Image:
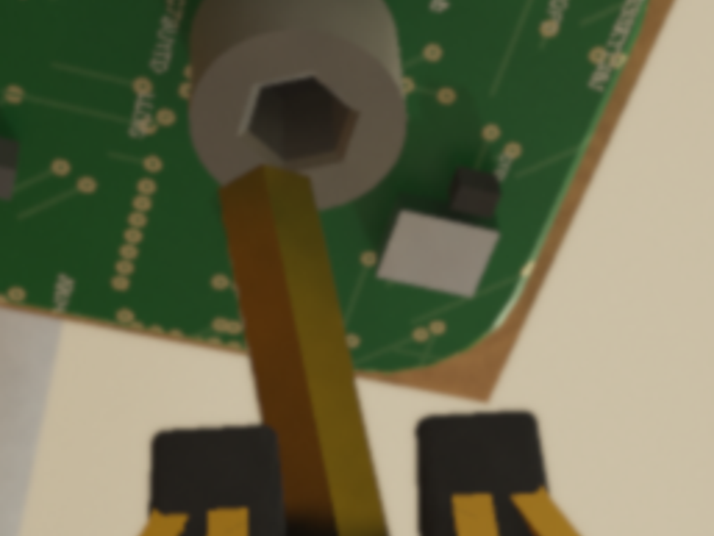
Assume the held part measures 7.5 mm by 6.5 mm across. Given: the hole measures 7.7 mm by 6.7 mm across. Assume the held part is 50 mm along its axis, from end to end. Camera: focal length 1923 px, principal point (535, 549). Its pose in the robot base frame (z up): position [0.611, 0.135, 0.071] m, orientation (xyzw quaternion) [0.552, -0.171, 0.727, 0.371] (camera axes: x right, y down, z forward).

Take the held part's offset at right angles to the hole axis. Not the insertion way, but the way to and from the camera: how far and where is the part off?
2.3 mm too far from the camera

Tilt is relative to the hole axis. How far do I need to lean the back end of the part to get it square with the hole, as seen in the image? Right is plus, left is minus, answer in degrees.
-7°

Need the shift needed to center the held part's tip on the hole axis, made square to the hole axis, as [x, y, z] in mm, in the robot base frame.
[0.0, 3.0, 1.8]

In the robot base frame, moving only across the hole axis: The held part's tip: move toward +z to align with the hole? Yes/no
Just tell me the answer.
Yes

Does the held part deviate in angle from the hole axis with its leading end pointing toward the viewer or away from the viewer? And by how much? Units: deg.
9° toward

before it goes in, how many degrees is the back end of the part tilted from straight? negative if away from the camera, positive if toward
-9°

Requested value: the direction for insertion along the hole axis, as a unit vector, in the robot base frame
[1.00, 0.00, 0.00]

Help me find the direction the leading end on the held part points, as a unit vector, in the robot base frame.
[0.98, 0.11, -0.16]

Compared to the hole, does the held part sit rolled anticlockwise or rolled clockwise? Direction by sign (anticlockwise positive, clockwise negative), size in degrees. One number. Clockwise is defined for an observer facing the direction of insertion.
+20
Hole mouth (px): (298, 124)
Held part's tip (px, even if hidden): (265, 196)
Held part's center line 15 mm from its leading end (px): (298, 356)
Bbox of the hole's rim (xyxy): [248, 81, 348, 165]
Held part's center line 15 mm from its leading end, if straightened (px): (269, 333)
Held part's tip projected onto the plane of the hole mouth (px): (263, 151)
